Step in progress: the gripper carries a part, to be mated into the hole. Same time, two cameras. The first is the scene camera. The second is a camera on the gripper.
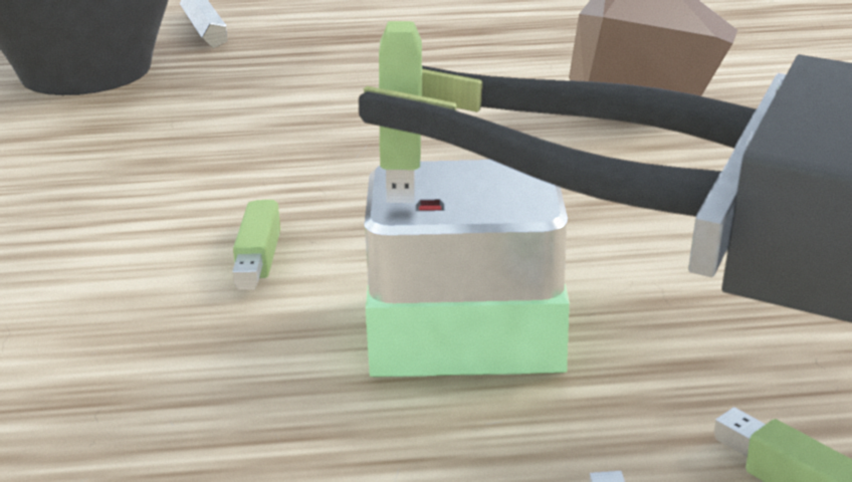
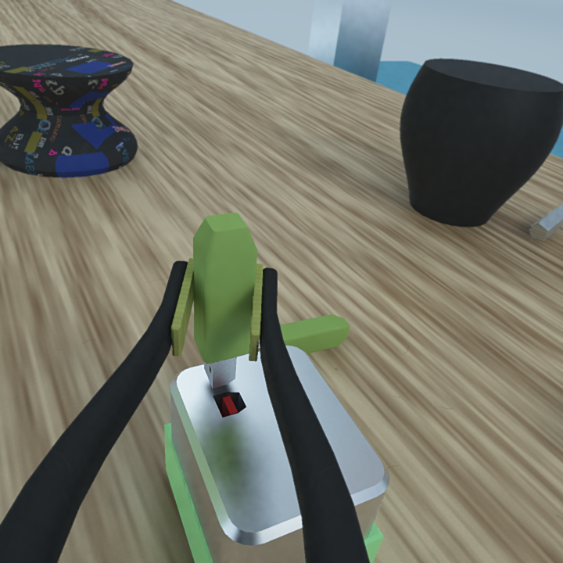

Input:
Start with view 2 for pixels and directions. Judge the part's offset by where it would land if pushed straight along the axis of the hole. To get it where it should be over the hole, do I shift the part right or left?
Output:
right
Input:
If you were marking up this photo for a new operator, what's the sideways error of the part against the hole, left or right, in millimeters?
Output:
Left, 3.4 mm
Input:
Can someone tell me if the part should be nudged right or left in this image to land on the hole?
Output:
It should be nudged right.
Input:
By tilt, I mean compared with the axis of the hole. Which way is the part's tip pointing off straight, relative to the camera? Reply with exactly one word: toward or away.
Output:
away
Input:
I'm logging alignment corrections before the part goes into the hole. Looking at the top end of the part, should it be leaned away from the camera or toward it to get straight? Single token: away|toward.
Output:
away
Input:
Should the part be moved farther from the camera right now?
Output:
No
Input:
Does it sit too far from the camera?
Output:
Yes.
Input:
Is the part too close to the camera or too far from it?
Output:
Too far
